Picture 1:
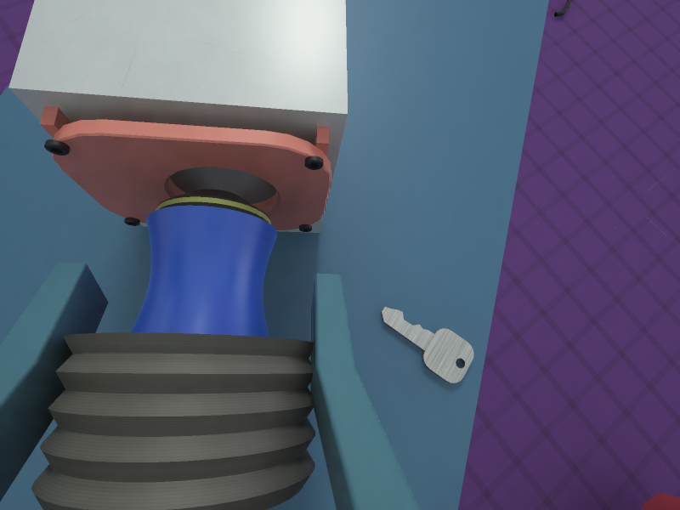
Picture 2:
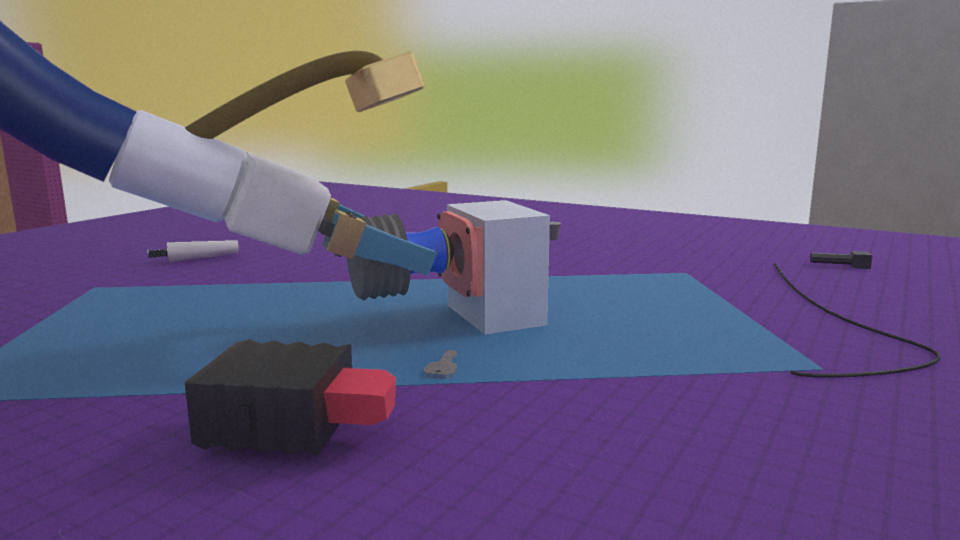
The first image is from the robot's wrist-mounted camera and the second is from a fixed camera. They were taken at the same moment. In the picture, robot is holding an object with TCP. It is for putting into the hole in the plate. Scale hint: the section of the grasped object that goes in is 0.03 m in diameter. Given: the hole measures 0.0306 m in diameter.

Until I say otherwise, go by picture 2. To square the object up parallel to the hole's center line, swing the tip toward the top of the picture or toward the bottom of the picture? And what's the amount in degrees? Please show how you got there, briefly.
Tip at [450, 248]
50 mm back along its center line: [382, 256]
If it were straight, that would be at [382, 255]
The difference has a component of 0.9 px toward the bottom of the picture
At about 1.44 px/mm, that's 0.9 / 1.44 = 0.6 mm
Its back end leans asin(0.6 / 50) = 1° that way, so its tip points toward the top of the picture
Answer: 1° down
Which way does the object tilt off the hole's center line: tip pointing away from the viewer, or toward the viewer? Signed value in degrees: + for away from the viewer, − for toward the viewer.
-1
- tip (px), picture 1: [217, 201]
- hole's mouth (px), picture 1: [224, 195]
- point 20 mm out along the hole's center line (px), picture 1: [219, 260]
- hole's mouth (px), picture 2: [456, 254]
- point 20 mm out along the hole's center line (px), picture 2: [429, 257]
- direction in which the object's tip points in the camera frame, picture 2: [0.93, -0.11, 0.36]
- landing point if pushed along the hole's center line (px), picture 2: [455, 248]
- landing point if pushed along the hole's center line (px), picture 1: [219, 188]
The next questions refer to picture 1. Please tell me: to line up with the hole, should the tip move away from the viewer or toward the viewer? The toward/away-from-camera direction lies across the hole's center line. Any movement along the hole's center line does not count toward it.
away
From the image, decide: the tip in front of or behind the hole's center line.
in front
